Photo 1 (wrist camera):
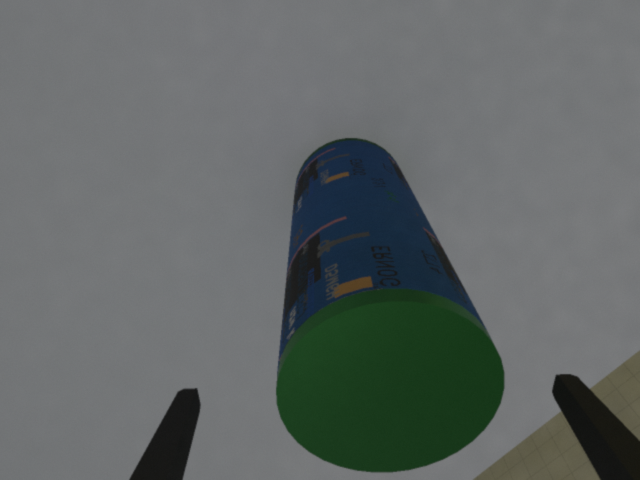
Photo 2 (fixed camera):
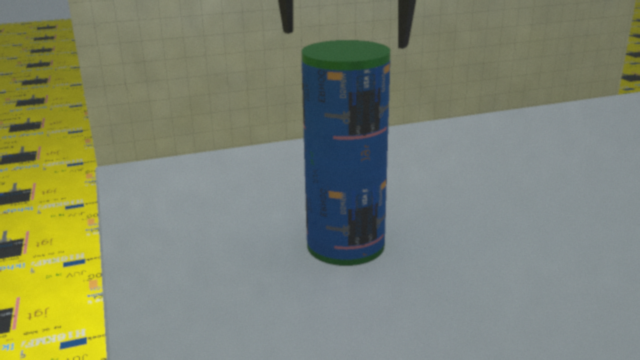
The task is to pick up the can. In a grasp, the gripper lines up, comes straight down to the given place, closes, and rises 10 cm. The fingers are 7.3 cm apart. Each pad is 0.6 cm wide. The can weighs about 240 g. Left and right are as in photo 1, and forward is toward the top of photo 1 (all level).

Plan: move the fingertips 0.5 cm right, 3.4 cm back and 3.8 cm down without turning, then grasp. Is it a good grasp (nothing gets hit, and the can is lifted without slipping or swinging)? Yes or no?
No

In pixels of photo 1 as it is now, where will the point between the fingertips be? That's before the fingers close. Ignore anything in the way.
(370, 382)

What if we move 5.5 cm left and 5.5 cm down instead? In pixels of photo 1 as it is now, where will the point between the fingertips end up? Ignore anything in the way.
(178, 261)

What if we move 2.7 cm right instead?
(507, 388)
